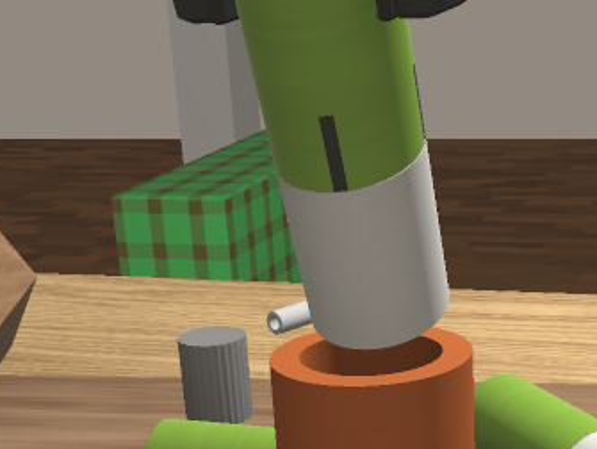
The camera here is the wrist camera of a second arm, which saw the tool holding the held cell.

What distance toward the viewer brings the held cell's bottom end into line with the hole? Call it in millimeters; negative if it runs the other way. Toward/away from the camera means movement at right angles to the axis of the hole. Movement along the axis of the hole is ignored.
-2.9
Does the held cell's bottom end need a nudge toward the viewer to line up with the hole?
no
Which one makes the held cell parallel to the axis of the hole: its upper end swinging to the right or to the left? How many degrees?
right, 7.1°
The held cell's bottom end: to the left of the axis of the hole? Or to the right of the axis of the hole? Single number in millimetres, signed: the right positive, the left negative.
1.8
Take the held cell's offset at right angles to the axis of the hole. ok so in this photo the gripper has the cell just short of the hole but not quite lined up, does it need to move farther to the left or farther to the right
farther to the left
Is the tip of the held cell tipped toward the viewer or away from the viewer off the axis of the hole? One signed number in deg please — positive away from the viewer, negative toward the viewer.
19.9
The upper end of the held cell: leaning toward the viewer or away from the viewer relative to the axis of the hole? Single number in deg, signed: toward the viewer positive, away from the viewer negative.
19.9
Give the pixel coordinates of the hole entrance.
[370, 353]
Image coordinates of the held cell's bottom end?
[380, 307]
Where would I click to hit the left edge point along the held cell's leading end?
[312, 318]
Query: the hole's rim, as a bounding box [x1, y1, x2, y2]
[299, 332, 442, 376]
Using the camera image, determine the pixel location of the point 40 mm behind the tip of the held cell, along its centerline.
[331, 55]
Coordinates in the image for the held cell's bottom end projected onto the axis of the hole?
[368, 303]
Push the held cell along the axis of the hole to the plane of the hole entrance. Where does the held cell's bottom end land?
[382, 358]
